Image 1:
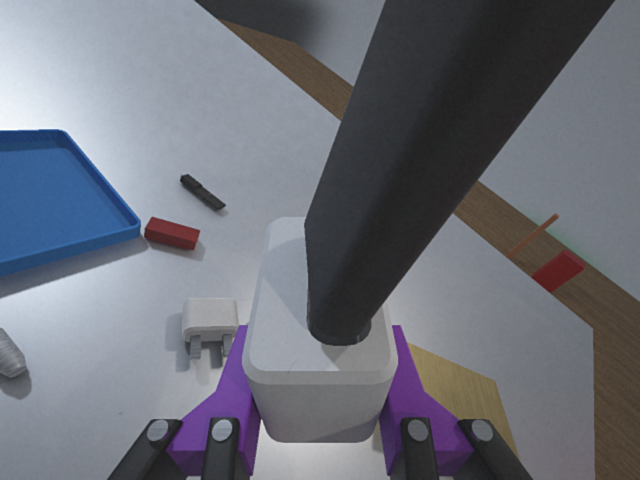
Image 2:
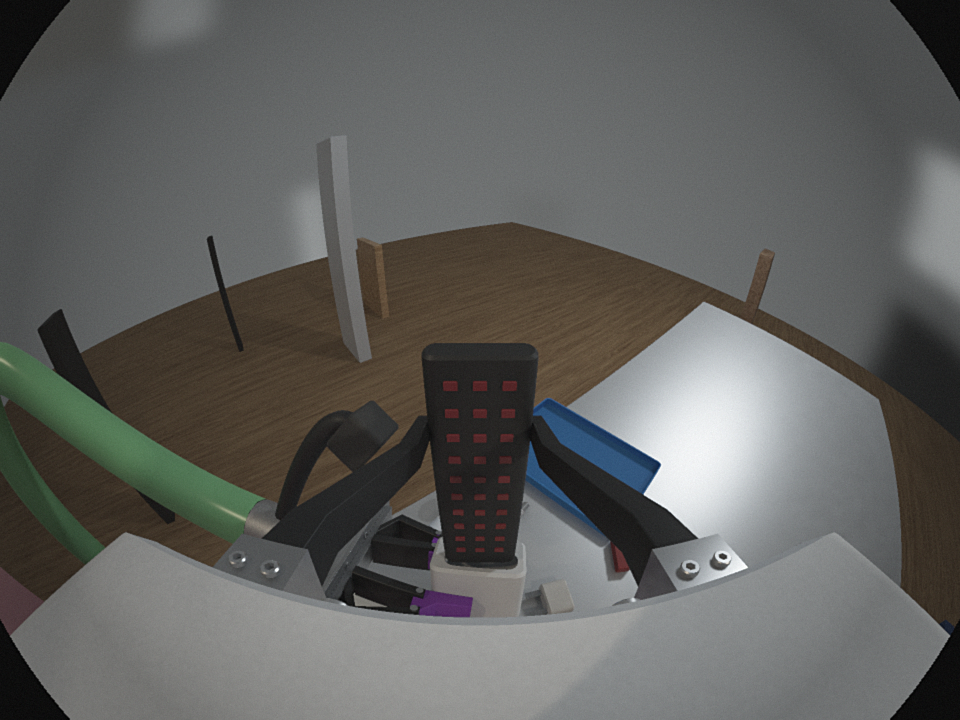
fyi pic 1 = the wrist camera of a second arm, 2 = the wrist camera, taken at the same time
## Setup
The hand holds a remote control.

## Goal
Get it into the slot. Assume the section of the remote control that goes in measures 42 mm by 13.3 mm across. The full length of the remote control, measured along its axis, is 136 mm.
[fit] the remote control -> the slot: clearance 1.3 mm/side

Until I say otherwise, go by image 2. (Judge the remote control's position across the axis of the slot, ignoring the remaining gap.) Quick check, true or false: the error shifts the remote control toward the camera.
False

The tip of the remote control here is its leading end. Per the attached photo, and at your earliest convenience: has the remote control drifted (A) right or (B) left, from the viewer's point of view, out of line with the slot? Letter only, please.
B

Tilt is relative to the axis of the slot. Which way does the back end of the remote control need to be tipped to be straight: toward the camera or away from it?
The back end needs to be tipped away from the camera.

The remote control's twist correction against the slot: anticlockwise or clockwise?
The twist correction is clockwise.

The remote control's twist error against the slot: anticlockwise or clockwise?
The twist error is anticlockwise.
